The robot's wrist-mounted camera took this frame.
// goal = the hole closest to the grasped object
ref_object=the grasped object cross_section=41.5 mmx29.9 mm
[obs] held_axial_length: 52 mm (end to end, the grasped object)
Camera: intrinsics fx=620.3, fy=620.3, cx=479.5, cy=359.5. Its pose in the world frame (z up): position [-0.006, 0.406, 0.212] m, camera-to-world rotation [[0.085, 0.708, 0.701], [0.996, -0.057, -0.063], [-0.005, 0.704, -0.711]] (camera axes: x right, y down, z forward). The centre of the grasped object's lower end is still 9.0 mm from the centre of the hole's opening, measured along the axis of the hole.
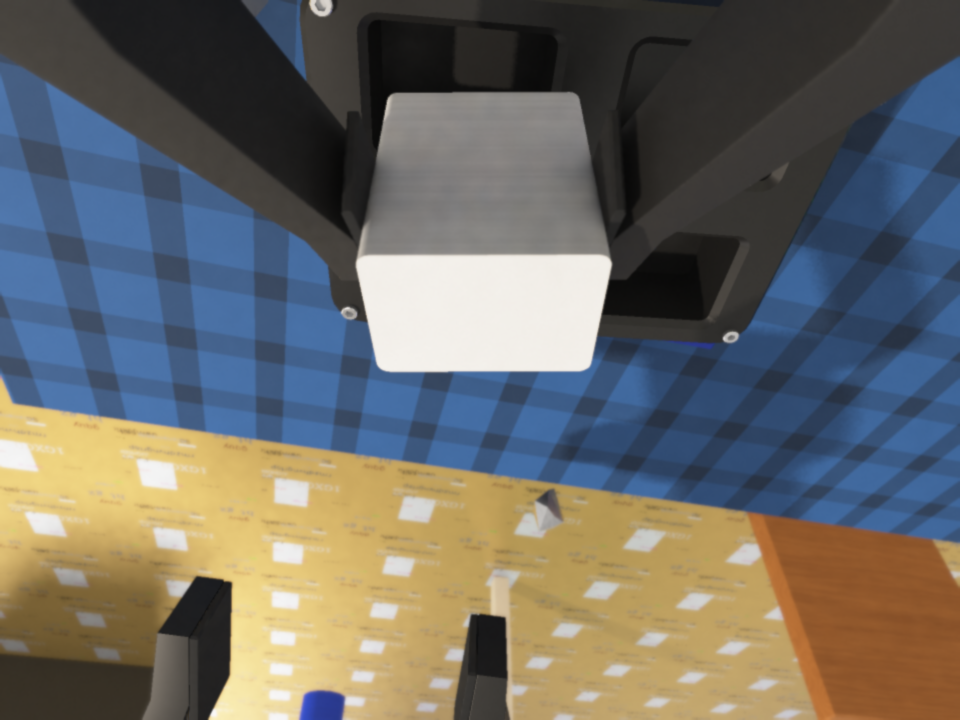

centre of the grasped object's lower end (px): (483, 154)
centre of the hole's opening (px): (460, 101)
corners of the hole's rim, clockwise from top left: (365, 21), (560, 38), (540, 168), (371, 155)
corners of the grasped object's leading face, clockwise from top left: (386, 92), (580, 92), (566, 207), (400, 208)
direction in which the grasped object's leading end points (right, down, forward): [0.00, -0.77, 0.63]
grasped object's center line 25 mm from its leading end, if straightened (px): (483, 212)
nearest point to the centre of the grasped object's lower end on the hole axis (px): (458, 117)
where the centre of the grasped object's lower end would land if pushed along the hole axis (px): (483, 137)
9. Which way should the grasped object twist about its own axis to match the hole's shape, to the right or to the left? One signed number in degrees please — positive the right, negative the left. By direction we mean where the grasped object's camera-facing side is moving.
5
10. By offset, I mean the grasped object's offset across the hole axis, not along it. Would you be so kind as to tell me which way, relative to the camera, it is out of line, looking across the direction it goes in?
Away from the camera
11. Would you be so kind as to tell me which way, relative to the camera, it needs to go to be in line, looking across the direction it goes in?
Toward the camera
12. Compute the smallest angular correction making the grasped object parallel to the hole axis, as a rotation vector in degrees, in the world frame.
[0, -6, 0]
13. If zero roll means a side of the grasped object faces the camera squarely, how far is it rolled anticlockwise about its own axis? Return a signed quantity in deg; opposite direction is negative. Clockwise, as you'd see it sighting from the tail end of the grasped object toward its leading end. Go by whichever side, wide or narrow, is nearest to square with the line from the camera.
0
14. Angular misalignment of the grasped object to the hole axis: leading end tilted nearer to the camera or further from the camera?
nearer
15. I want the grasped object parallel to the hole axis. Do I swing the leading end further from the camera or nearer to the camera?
further
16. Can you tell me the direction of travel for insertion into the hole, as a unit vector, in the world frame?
[0.00, 0.00, -1.00]
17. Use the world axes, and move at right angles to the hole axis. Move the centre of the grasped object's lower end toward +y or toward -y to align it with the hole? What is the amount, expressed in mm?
4.7 mm -y
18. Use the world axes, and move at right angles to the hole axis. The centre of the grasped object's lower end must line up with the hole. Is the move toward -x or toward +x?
-x
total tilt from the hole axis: 6 degrees
